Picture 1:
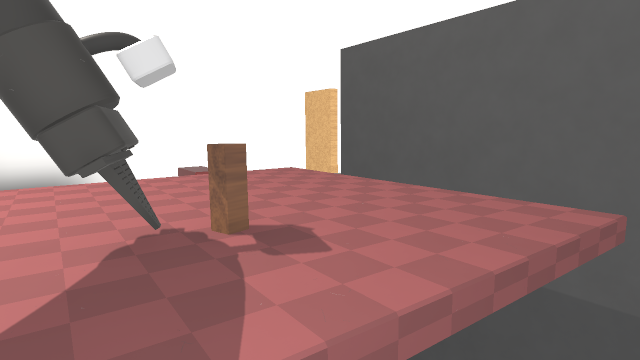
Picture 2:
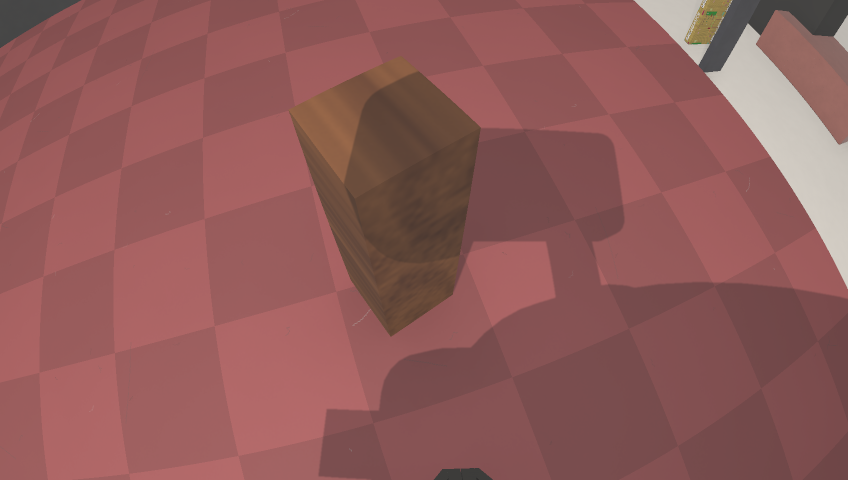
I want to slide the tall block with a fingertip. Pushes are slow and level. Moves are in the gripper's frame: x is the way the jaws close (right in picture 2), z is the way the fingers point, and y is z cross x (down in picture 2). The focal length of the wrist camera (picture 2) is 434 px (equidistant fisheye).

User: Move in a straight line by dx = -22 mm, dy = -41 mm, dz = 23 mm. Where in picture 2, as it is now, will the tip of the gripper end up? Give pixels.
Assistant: (380, 311)

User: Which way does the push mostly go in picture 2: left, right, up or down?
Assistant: up

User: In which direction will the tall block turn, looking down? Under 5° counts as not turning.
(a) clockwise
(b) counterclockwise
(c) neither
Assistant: a
